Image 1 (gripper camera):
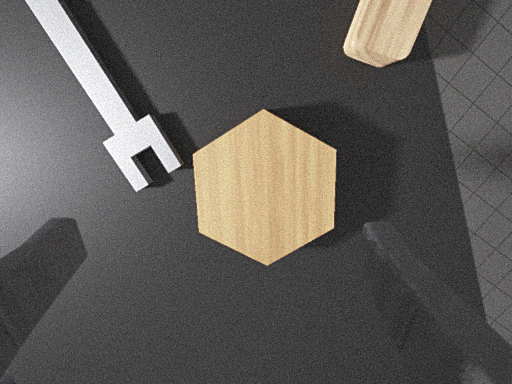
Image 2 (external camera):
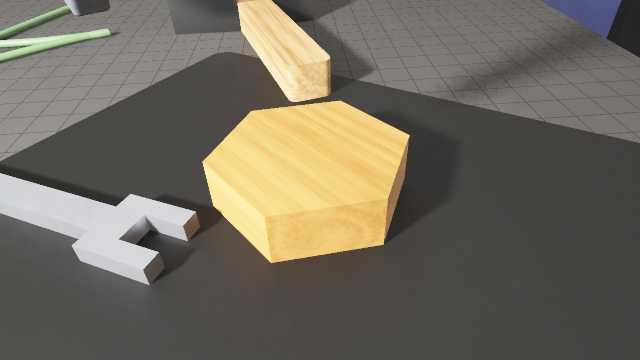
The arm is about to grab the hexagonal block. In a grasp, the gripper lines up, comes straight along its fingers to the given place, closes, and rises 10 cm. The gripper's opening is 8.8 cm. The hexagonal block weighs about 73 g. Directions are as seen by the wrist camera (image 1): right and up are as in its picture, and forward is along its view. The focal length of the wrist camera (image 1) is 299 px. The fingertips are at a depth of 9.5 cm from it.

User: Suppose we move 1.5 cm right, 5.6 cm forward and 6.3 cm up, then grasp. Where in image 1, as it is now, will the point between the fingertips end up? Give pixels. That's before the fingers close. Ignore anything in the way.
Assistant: (264, 97)

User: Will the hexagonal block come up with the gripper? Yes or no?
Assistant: No
